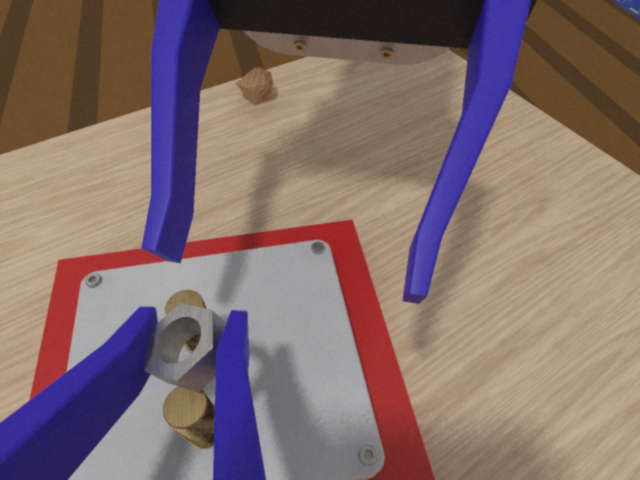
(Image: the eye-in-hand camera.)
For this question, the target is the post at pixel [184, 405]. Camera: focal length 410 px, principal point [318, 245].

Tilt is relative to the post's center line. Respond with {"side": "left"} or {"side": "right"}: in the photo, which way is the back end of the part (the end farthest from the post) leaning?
{"side": "left"}

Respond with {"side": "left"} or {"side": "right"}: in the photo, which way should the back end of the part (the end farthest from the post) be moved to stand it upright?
{"side": "right"}

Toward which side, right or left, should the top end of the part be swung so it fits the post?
right

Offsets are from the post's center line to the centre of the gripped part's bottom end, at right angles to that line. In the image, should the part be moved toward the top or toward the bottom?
Bottom

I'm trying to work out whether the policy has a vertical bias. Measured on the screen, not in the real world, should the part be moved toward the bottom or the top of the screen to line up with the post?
Bottom

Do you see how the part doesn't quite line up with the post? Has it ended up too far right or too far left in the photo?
It's ended up too far right.

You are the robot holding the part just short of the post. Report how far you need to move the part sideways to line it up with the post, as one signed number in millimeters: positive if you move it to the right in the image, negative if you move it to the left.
-2 mm

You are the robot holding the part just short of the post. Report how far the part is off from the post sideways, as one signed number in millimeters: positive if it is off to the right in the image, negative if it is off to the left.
+2 mm
